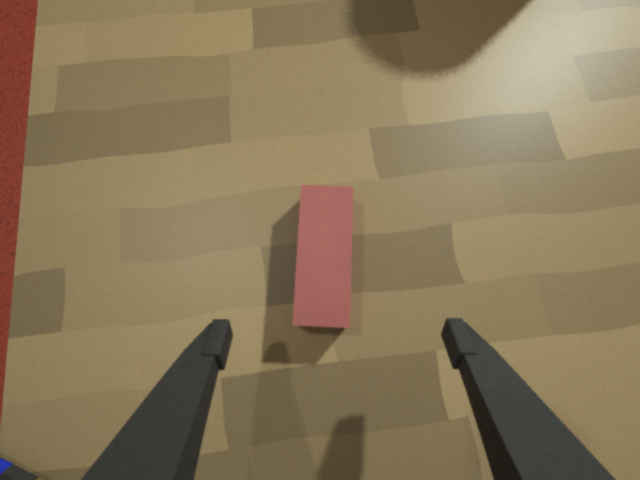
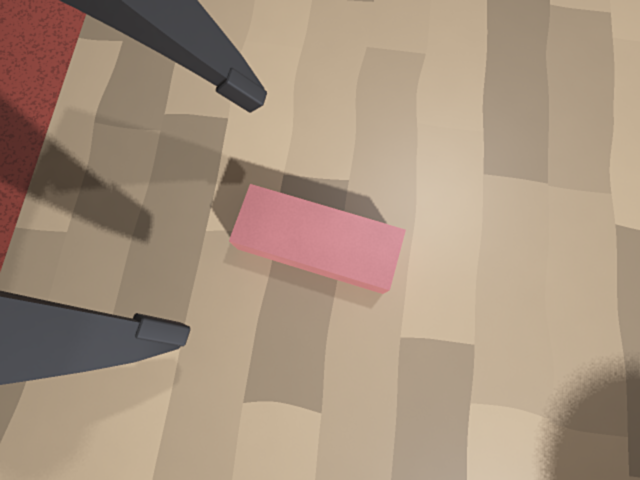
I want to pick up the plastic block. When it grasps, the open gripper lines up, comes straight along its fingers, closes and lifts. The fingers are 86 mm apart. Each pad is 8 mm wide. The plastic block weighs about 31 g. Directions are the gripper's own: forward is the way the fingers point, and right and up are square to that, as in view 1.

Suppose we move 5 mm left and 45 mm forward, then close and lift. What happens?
It's held firmly, and lifts cleanly.

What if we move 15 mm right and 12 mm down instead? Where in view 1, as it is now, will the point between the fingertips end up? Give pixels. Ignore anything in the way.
(370, 343)

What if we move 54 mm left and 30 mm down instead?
(219, 368)
